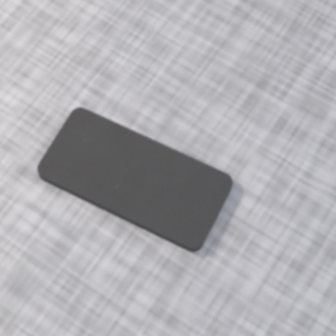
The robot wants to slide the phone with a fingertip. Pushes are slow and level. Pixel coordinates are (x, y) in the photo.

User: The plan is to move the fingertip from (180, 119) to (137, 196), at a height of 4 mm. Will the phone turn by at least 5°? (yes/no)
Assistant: yes

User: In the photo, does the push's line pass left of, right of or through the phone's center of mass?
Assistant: Right of it

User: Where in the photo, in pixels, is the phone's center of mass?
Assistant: (134, 177)
